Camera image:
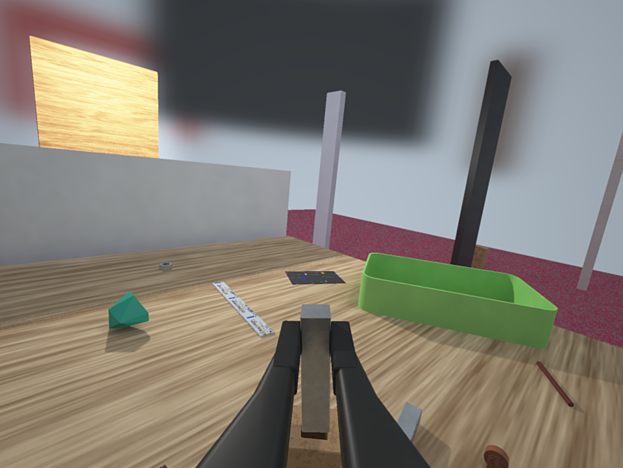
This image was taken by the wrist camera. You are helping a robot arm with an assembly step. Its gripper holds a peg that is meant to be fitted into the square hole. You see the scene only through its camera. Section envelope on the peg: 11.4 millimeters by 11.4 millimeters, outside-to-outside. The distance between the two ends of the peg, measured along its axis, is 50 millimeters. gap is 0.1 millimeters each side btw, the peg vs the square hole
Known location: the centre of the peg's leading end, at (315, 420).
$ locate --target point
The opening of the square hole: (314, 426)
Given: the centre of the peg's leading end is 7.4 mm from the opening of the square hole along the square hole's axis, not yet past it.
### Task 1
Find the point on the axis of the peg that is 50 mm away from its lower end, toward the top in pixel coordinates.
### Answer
(315, 311)
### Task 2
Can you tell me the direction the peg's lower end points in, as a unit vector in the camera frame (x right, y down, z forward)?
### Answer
[0.01, 0.98, 0.20]
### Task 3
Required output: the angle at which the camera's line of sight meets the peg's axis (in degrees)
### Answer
45°
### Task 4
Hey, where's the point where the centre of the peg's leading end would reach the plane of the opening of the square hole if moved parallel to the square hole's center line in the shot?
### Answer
(314, 435)
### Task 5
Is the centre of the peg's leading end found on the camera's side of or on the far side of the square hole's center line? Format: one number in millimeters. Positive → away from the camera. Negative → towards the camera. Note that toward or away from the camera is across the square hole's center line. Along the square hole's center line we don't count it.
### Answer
-4
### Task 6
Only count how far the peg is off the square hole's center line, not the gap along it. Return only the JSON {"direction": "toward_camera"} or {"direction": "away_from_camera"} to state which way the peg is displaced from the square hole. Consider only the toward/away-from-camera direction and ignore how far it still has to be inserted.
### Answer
{"direction": "toward_camera"}
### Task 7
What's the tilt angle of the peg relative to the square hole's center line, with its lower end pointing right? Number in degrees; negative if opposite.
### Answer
6
